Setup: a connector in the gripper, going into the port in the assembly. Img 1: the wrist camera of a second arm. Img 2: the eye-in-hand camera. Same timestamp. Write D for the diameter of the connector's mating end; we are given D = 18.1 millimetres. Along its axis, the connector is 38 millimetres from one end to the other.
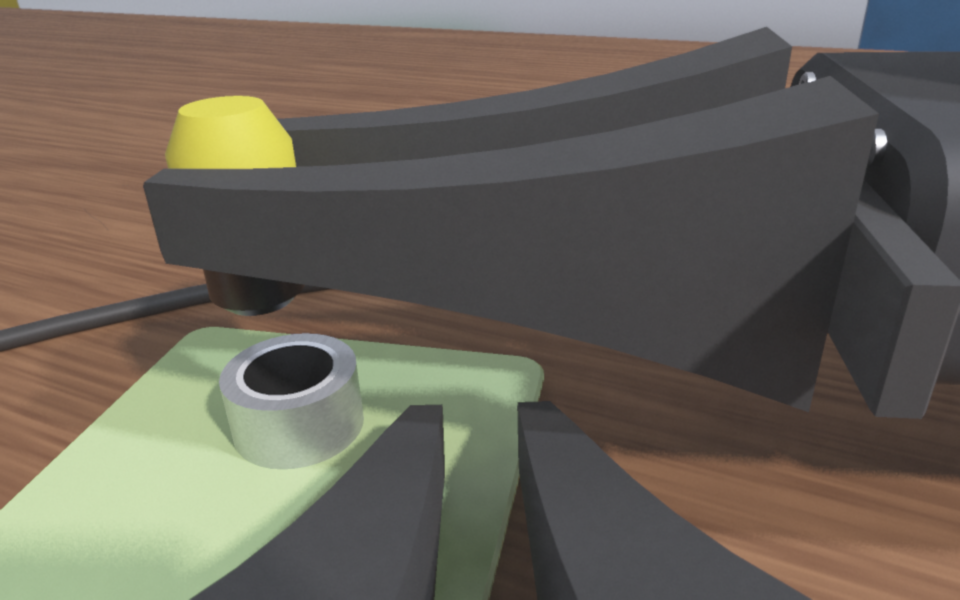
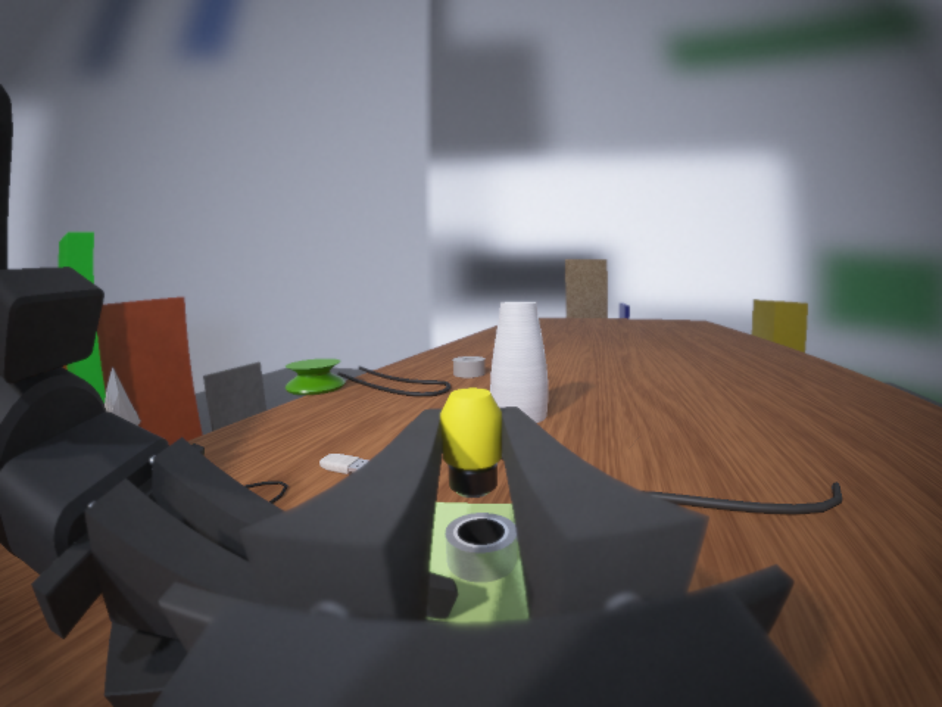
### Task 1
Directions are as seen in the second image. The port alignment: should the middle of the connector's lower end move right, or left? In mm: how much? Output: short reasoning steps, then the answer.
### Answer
Tip at [473, 489], port at [481, 531]
Gap along the axis ≈ 18.1 mm
Pushed straight in, it lands at [474, 528]
Its miss has a component of 6.3 px left
Scale that way ≈ 2.56 px/mm
Offset = 6.3 / 2.56 = 2.5 mm
So: 2.5 mm right
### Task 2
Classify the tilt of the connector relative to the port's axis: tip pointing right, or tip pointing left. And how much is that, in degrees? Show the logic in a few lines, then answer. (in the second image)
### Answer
Tip at [473, 489]
30 mm back along its center line: [471, 414]
If it were straight, that would be at [471, 414]
The difference has a component of 0.0 px right
At about 2.86 px/mm, that's 0.0 / 2.86 = 0.0 mm
Its top leans asin(0.0 / 30) = 0° that way
So: 0 deg
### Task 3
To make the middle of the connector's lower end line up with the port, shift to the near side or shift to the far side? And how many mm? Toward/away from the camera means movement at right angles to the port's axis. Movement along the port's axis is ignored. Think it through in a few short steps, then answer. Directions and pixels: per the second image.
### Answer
The second image: tip at [473, 489], port at [481, 531]
The first image: tip at [260, 299], port at [288, 369]
Let g be the gap along the axis, d the offset away from the second image's camera, and s the offset to the right in the second image
s ≈ -2.5 mm
In the second image it looks 15.9 mm out along the axis: 0.82 g + 0.57 d + 0.01 s = 15.9
In the first image it looks -2.8 mm across the axis (right is positive): -0.9 d + 0.44 s = -2.8
Solving: g = 18.1 mm, d = 1.9 mm
So: 1.9 mm to the near side
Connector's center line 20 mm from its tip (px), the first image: [241, 203]
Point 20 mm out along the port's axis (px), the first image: [272, 285]
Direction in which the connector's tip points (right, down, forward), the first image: [0.03, 0.87, 0.49]
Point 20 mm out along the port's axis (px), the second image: [480, 487]
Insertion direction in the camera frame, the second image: [0.03, 0.99, 0.16]
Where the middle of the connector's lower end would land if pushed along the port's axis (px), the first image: [275, 375]
